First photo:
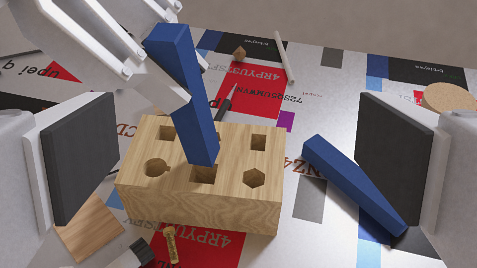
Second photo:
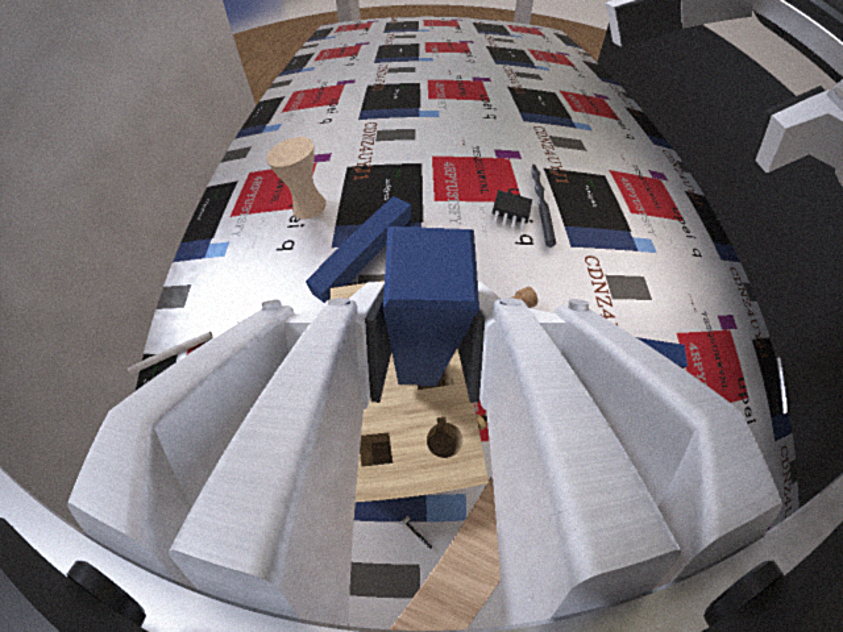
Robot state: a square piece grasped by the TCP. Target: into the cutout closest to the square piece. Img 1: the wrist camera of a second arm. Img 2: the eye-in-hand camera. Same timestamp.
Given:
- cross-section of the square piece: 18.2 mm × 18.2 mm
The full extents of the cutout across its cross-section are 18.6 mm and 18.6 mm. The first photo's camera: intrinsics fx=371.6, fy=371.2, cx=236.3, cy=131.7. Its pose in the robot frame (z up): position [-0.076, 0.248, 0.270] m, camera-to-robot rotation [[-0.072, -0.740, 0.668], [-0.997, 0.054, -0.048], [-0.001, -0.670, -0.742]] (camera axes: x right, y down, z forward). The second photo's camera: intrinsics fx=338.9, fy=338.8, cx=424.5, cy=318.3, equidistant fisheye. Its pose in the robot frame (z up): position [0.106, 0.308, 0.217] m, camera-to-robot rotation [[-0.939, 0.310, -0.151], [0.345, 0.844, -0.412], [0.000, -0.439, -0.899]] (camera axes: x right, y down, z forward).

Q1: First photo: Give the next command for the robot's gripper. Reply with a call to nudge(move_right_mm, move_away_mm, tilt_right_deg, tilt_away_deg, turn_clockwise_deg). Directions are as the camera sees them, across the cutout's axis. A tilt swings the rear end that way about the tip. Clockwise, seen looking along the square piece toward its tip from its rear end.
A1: nudge(-2.2, -7.8, 7, 0, -8)

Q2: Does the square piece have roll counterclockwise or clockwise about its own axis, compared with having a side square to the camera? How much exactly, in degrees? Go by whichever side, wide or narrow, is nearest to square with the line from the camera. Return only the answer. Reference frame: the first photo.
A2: 33 degrees clockwise
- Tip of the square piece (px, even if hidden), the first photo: (205, 156)
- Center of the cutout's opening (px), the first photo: (203, 172)
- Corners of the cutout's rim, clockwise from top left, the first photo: (193, 161), (218, 163), (214, 184), (188, 181)
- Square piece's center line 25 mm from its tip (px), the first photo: (197, 134)
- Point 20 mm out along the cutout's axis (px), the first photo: (201, 155)
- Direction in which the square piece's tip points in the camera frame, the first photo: [0.13, 0.65, 0.75]
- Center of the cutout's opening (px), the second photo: (433, 370)
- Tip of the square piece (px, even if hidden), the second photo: (417, 367)
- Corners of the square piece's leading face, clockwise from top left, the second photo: (401, 351), (433, 352), (433, 383), (400, 383)
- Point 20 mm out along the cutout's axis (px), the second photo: (434, 357)
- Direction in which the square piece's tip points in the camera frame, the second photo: [-0.05, 0.33, 0.94]
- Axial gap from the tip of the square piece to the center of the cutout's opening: 8.5 mm
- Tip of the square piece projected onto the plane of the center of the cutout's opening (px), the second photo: (417, 372)
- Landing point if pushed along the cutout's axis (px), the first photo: (205, 163)

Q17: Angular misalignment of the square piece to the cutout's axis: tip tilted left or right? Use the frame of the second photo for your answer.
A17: Left

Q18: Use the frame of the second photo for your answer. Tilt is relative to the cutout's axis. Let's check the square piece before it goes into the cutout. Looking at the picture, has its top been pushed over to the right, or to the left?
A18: Right
